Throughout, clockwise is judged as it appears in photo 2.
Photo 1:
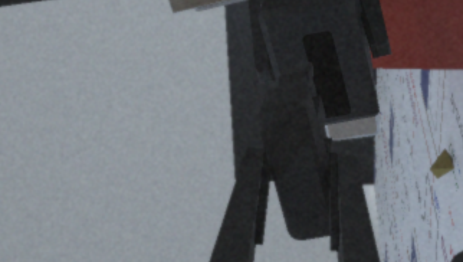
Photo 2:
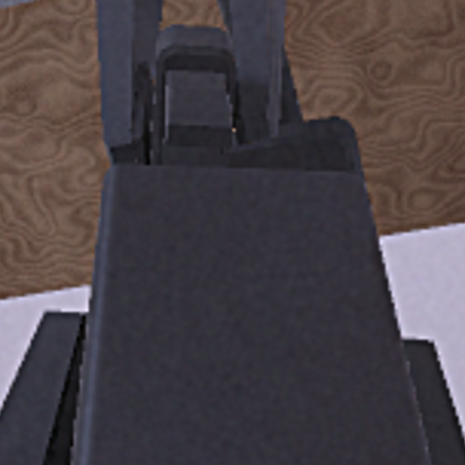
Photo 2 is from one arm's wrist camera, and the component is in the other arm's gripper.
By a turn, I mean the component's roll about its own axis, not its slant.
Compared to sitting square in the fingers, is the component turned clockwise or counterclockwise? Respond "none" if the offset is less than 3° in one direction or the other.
Clockwise
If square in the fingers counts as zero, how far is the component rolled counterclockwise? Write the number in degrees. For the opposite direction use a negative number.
-17.2
